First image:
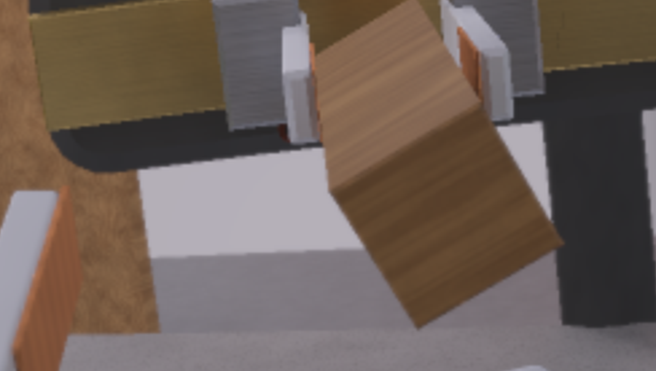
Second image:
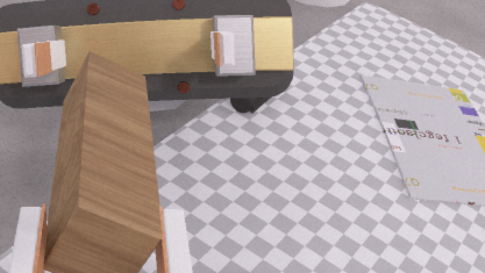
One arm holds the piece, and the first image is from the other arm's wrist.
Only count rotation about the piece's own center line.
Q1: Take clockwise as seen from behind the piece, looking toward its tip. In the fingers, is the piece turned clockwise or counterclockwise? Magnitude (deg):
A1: clockwise, 25 degrees

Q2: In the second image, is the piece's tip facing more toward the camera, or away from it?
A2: away
